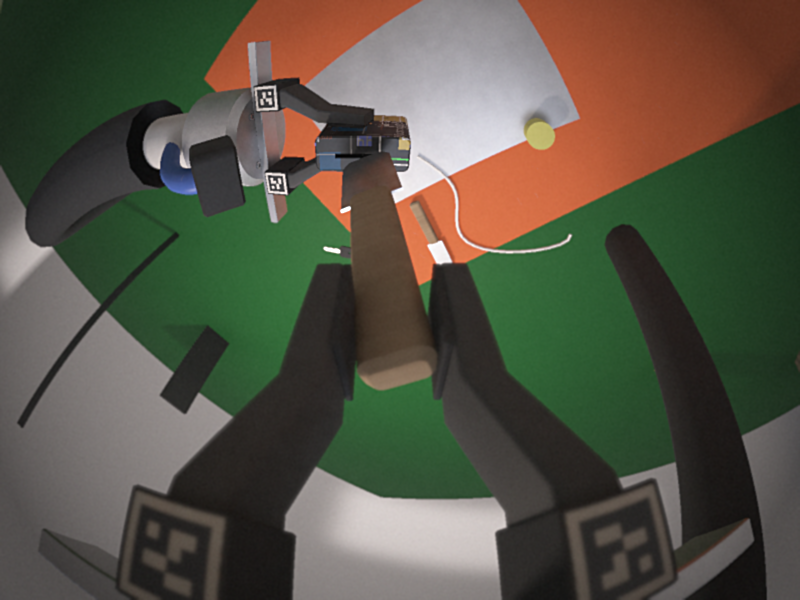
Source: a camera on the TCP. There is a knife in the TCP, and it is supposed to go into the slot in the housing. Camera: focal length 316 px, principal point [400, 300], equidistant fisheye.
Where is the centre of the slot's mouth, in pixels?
[360, 156]
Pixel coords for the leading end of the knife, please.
[365, 157]
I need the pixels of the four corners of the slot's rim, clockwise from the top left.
[334, 153], [385, 154], [385, 159], [334, 158]
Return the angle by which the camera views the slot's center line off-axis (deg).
21 degrees
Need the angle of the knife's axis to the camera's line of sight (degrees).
18 degrees
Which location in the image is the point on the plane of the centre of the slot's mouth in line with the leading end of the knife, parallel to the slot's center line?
[365, 156]
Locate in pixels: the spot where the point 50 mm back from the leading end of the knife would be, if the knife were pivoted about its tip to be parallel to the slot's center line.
[356, 202]
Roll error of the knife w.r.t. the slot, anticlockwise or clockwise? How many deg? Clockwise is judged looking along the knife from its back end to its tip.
Anticlockwise, 21 degrees
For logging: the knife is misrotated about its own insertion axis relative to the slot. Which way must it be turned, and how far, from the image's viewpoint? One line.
clockwise 21 degrees
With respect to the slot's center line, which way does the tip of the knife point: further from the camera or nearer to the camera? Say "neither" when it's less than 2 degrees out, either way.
Further
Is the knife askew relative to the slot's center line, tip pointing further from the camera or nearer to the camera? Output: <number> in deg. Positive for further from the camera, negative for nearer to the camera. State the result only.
4
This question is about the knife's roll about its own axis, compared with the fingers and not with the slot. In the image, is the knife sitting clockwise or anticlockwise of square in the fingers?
anticlockwise
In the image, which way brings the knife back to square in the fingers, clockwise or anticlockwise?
clockwise
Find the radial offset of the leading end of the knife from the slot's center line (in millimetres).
2.9 mm
